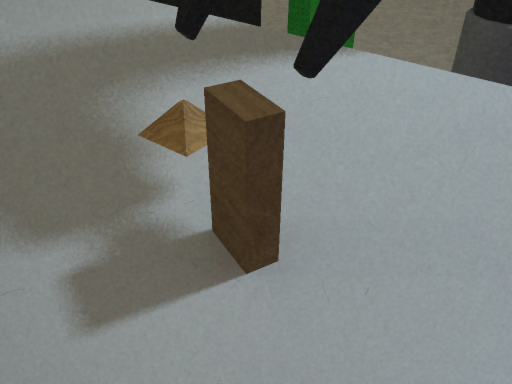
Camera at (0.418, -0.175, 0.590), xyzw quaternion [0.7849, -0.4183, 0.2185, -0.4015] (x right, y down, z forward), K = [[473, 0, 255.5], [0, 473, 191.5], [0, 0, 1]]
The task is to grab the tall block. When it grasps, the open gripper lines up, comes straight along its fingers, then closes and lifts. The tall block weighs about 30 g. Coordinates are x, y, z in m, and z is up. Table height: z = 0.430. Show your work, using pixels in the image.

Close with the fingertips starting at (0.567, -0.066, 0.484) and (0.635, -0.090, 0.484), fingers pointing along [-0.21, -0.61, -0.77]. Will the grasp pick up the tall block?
Open fingertips: (234, 144) and (349, 103)
Their height above the table: 0.054 m
Way in: a finger hits the tall block at (209, 96).
Answer: No
